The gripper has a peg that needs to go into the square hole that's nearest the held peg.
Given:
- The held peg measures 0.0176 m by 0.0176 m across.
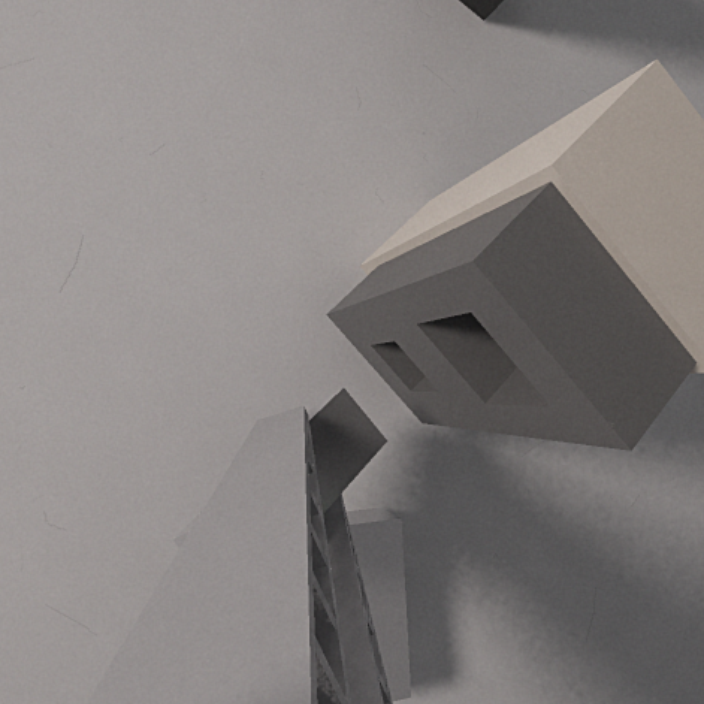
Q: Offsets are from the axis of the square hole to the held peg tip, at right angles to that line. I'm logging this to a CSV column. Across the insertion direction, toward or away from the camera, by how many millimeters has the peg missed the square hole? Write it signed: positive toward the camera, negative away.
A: 3.1
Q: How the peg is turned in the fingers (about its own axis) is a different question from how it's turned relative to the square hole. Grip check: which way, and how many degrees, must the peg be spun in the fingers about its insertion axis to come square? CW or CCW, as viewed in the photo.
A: CW 28°
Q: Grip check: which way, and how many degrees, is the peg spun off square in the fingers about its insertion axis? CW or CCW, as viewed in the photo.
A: CCW 28°
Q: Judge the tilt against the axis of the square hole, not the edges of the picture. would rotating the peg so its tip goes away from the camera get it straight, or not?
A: no
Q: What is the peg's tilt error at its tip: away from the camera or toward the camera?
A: The tip is off by 22° away from the camera.
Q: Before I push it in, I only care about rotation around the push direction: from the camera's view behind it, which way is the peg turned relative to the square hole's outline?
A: Counterclockwise
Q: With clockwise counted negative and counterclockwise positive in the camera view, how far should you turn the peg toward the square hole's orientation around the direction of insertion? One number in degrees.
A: -6°
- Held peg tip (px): [348, 423]
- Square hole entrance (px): [403, 367]
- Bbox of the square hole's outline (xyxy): [370, 340, 439, 391]
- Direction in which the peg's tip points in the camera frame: [0.59, -0.48, 0.65]
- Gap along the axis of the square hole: 0.0227 m
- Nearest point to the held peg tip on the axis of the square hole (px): [347, 425]
